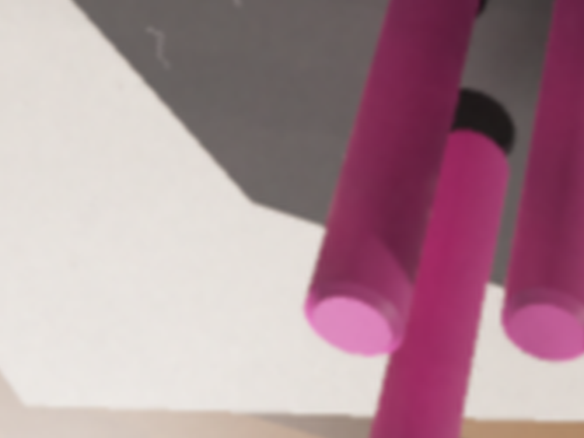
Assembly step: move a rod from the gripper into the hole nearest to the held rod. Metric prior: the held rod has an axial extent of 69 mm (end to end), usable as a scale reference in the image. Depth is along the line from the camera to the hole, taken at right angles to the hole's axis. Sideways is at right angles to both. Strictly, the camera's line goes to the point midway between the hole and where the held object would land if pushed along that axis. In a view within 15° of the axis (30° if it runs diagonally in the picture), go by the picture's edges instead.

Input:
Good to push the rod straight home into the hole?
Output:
Yes. It's lined up and straight, so slide it straight in.
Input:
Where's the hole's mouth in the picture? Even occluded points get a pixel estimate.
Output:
(473,127)
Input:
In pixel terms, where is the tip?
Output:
(472,159)
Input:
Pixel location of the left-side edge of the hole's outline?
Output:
(430,111)
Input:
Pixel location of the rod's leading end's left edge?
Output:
(444,149)
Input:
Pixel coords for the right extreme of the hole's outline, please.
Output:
(515,143)
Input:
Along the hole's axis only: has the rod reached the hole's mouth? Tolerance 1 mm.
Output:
no
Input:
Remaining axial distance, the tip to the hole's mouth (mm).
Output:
4 mm
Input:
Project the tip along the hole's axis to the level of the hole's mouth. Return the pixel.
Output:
(479,128)
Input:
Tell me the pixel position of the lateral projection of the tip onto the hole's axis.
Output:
(466,158)
